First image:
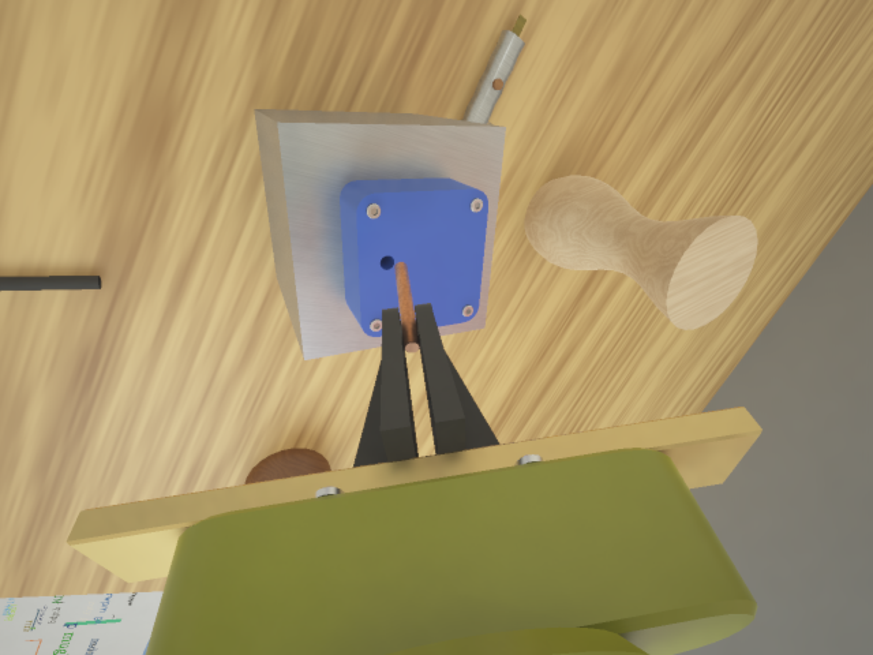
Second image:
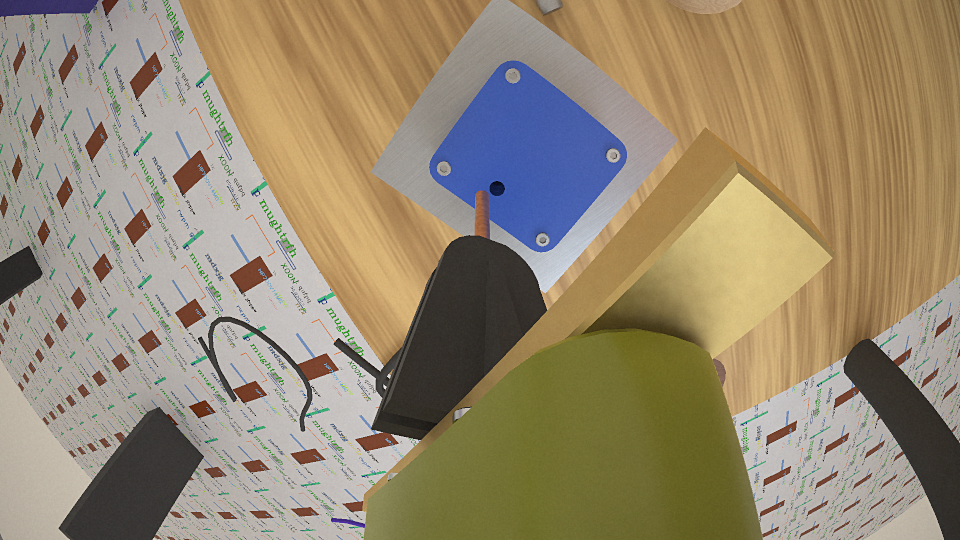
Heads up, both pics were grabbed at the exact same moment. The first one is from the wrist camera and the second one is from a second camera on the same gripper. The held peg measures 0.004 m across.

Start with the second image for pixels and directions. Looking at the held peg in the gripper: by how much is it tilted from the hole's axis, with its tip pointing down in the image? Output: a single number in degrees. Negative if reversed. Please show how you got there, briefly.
Tip at (482, 195)
10 mm back along its center line: (482, 216)
If it were straight, that would be at (480, 204)
The difference has a component of 12.3 px down in the image
At about 3.52 px/mm, that's 12.3 / 3.52 = 3.5 mm
Its back end leans asin(3.5 / 10) = 20° that way, so its tip points up in the image
Answer: -20
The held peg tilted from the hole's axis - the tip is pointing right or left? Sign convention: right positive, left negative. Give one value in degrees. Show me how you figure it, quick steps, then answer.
Tip at (482, 195)
10 mm back along its center line: (482, 216)
If it were straight, that would be at (480, 204)
The difference has a component of 1.8 px right
At about 3.68 px/mm, that's 1.8 / 3.68 = 0.5 mm
Its back end leans asin(0.5 / 10) = 3° that way, so its tip points left
Answer: -3
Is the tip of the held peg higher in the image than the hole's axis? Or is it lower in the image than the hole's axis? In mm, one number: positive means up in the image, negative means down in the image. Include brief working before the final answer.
Tip at (482, 195), hole at (497, 188)
Gap along the axis ≈ 16.4 mm
Pushed straight in, it lands at (484, 183)
Its miss has a component of 5.0 px up in the image
Scale that way ≈ 2.92 px/mm
Offset = 5.0 / 2.92 = 1.7 mm
Answer: 1.7
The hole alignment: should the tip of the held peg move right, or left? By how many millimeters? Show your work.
Tip at (482, 195), hole at (497, 188)
Gap along the axis ≈ 16.4 mm
Pushed straight in, it lands at (484, 183)
Its miss has a component of 12.3 px left
Scale that way ≈ 3.02 px/mm
Offset = 12.3 / 3.02 = 4.1 mm
Answer: Right, 4.1 mm
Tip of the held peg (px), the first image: (400, 267)
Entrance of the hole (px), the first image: (387, 262)
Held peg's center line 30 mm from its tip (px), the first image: (410, 332)
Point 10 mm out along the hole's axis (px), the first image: (397, 272)
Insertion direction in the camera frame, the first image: [-0.41, -0.44, 0.80]
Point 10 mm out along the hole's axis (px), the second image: (496, 195)
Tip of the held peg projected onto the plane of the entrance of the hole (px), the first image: (384, 251)
